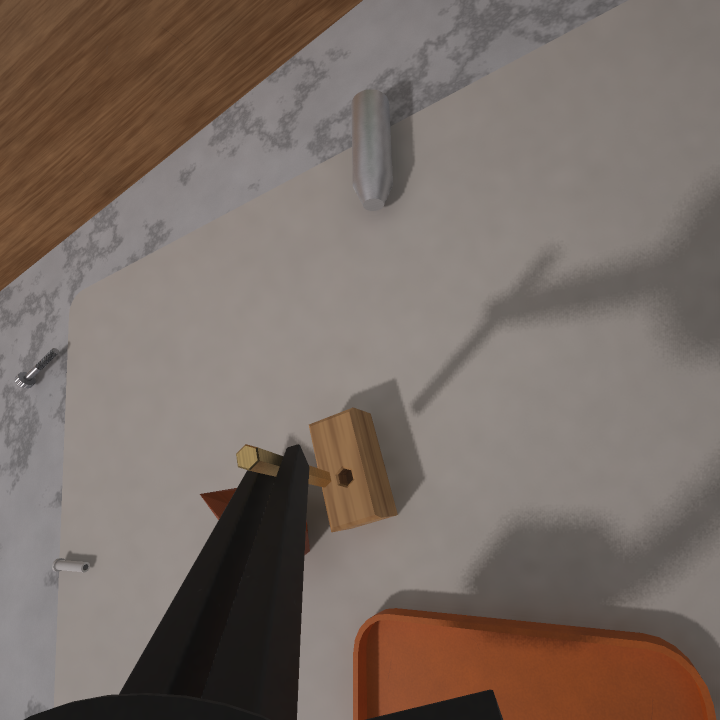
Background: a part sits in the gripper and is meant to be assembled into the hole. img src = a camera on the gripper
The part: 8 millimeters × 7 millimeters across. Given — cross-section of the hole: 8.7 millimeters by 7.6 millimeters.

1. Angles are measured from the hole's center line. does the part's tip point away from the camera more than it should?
yes
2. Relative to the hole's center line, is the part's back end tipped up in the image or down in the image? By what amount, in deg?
up, 4 degrees
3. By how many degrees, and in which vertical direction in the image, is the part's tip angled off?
4° down
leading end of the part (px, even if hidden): (323, 478)
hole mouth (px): (344, 476)
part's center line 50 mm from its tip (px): (283, 467)
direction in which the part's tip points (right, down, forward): [0.20, 0.33, 0.92]
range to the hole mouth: 23.3 cm
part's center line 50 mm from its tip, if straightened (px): (254, 476)
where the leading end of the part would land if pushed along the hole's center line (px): (343, 479)
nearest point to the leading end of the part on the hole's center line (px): (324, 476)
